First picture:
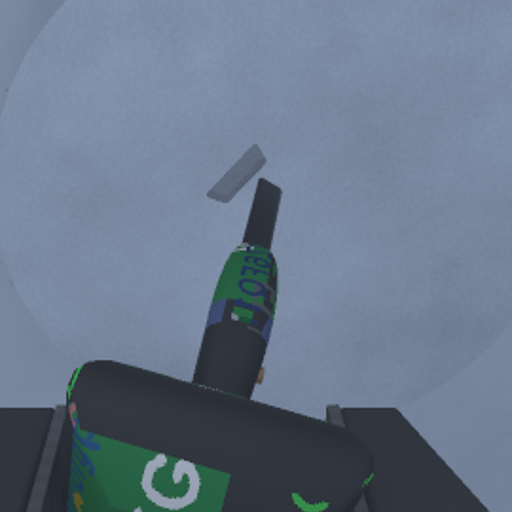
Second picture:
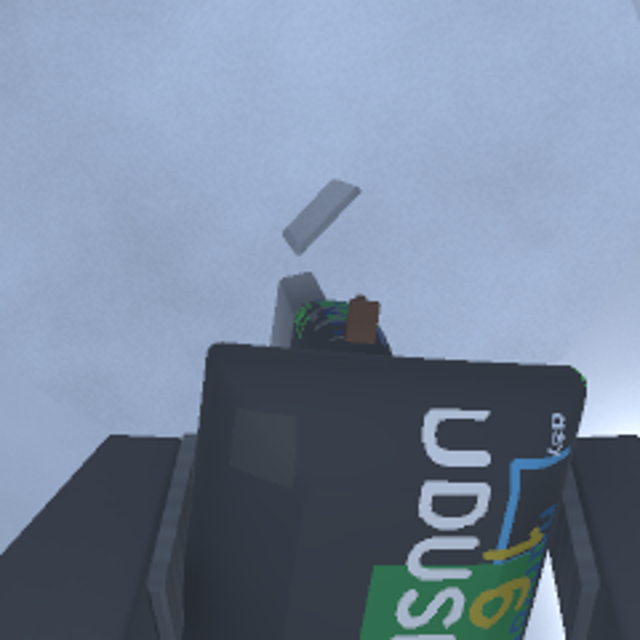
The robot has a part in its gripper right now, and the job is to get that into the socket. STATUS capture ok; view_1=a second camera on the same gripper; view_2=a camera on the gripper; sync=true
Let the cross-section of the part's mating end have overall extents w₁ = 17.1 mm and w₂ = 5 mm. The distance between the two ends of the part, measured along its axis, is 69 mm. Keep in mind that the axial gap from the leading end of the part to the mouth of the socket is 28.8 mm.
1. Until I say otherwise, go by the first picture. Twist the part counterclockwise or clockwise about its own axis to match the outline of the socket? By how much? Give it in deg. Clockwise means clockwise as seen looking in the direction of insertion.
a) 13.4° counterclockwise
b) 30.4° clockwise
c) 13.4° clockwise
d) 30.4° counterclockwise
b
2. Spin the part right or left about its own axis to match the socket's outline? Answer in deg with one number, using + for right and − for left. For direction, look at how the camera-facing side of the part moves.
+30.4
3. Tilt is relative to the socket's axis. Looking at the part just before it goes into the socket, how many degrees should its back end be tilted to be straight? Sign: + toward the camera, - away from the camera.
+10.6°
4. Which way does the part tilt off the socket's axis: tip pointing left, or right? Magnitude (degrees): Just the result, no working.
14.7° right
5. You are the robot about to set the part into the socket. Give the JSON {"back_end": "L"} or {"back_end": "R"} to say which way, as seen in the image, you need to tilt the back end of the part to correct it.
{"back_end": "R"}
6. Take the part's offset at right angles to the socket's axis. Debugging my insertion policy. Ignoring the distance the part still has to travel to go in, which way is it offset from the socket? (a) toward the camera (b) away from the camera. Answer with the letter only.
a
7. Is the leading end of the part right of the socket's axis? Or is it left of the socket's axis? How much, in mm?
4 mm right
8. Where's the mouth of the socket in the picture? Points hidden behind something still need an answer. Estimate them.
(238, 176)
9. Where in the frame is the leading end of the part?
(262, 212)
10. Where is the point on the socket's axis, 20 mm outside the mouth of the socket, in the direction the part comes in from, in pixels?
(243, 211)
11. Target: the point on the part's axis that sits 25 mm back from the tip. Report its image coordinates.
(241, 302)
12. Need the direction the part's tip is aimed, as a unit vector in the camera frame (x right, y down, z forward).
[0.22, -0.56, 0.80]
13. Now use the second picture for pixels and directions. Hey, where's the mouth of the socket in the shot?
(318, 215)
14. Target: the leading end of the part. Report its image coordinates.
(288, 322)
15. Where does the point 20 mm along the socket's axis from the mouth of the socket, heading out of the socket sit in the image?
(312, 272)
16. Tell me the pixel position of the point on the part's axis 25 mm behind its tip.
(315, 388)
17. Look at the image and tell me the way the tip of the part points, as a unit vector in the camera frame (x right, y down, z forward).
[-0.22, -0.15, 0.97]
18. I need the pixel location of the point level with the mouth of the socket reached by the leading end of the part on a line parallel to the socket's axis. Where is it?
(301, 233)
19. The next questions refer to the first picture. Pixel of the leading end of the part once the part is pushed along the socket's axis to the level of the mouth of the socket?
(251, 161)
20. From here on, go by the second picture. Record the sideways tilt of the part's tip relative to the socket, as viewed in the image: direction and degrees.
Left, 10.5°
